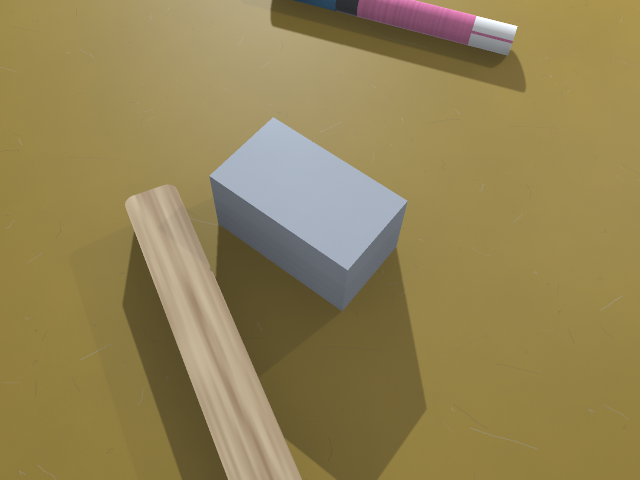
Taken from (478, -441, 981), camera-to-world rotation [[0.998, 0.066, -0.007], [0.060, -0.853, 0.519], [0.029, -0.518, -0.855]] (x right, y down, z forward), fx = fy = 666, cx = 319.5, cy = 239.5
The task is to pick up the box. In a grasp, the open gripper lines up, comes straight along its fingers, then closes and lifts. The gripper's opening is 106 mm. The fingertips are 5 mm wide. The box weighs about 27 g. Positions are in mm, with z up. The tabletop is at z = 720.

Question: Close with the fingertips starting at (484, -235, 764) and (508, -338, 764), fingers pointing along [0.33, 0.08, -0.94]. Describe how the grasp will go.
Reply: The fingers miss it, and close on air.
